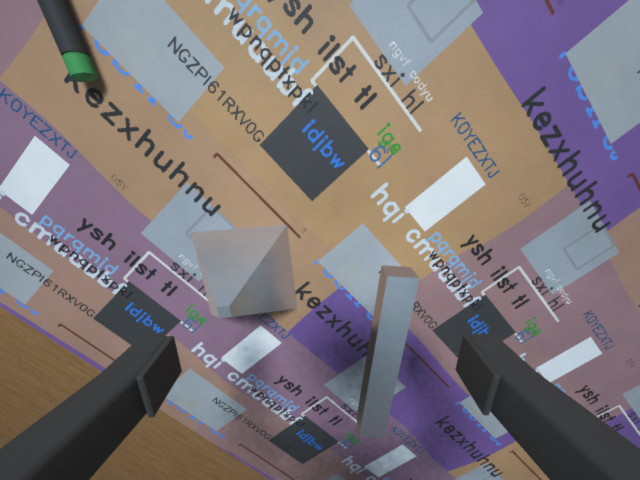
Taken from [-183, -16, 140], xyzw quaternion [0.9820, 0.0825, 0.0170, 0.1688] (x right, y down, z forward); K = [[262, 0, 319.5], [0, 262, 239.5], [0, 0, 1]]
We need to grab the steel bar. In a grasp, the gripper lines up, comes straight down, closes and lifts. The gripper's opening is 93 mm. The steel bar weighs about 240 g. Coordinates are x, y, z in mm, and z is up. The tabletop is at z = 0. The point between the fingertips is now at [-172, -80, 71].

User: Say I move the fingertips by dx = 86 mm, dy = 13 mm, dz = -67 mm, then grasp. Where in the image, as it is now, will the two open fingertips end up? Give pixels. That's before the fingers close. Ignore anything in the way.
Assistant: [389, 269] and [549, 269]

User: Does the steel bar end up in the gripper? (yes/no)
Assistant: no

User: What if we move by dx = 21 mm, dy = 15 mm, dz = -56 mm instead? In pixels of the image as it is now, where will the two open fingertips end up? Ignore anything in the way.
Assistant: [274, 256] and [452, 255]
